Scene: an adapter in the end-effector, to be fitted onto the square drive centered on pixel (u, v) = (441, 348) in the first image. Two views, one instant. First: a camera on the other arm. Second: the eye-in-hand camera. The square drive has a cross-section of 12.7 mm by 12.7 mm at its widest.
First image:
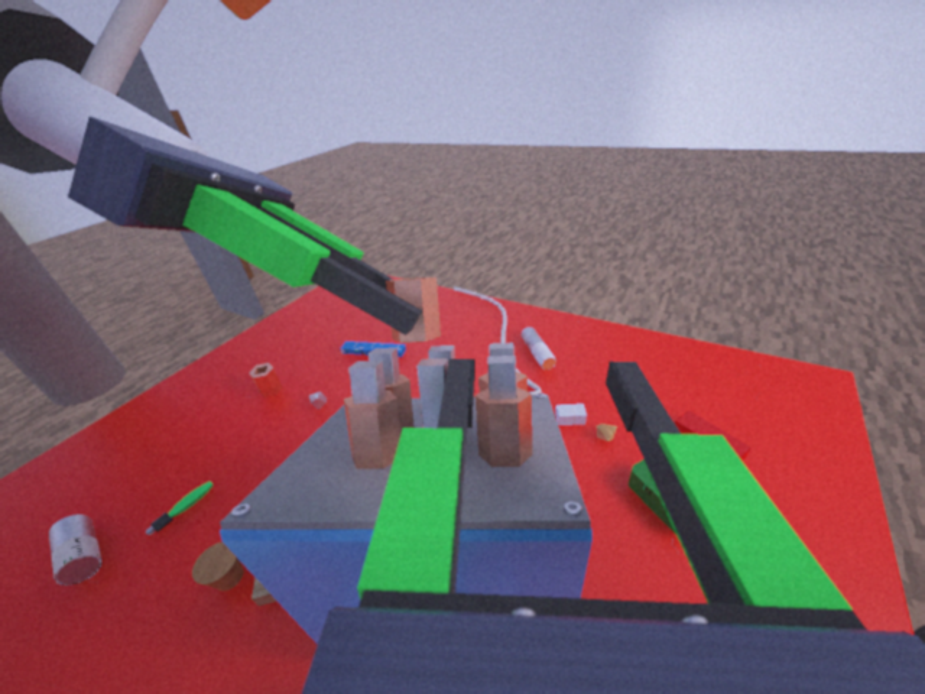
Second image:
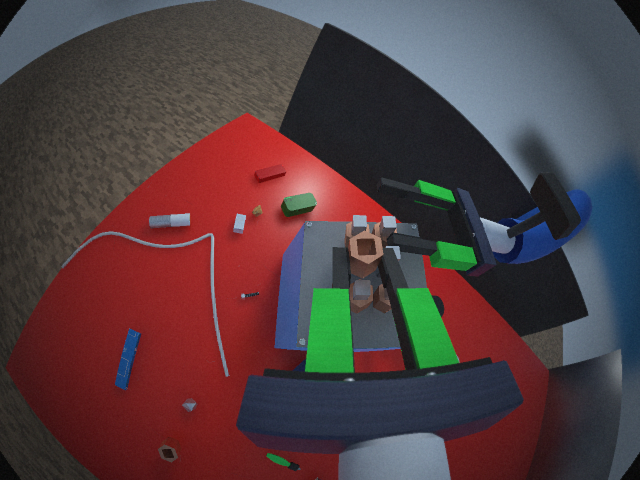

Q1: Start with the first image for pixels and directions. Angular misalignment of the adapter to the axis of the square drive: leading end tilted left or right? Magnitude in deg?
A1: 0 deg
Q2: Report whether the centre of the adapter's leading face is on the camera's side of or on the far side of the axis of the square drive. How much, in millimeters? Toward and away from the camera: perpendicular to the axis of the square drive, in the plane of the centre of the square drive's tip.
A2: Far side, 4.3 mm
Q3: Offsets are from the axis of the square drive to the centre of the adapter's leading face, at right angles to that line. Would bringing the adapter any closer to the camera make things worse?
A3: No
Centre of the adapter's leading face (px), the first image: (416, 337)
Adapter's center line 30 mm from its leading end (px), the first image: (411, 281)
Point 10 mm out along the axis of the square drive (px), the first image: (440, 330)
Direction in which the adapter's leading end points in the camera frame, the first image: [0.06, 0.97, 0.23]
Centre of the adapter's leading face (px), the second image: (361, 263)
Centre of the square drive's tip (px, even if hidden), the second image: (361, 252)
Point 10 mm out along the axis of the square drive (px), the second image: (363, 246)
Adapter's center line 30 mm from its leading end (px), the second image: (366, 247)
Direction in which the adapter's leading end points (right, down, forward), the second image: [0.03, 0.46, 0.89]
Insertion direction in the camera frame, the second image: [0.03, 0.46, 0.89]
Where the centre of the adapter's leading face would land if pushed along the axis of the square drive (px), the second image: (360, 266)
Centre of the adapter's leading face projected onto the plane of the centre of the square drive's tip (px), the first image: (417, 348)
